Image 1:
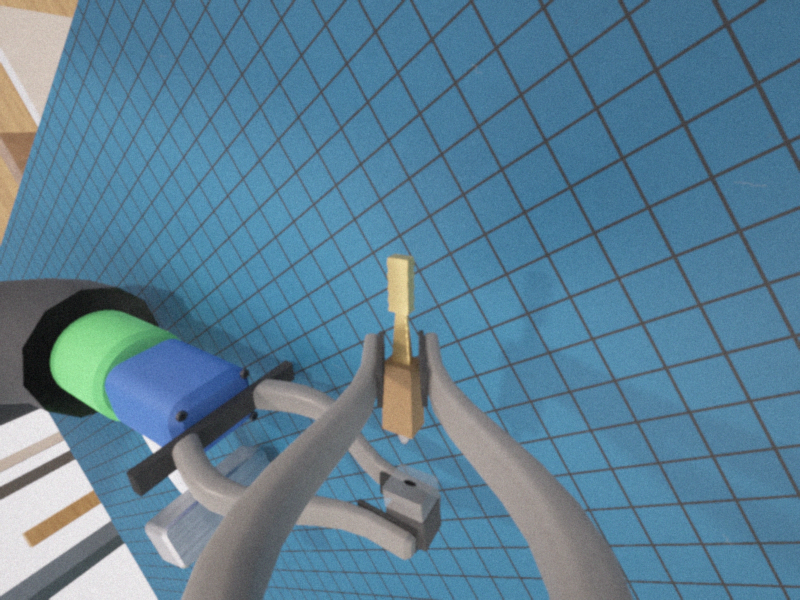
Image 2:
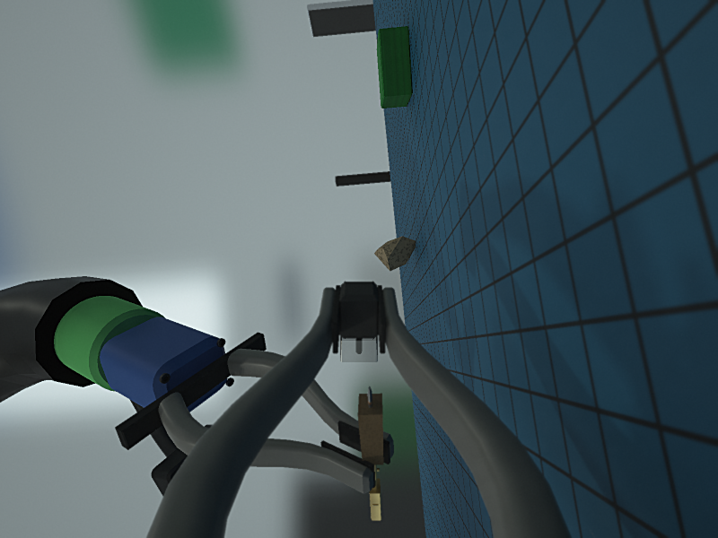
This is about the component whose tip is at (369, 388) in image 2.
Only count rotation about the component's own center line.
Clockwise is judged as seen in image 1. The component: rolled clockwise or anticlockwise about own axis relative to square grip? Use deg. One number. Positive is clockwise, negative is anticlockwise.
+29

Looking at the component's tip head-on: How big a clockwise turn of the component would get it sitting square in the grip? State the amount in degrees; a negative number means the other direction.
+29

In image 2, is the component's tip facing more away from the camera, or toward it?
toward

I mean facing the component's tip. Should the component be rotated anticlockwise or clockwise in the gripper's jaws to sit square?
clockwise
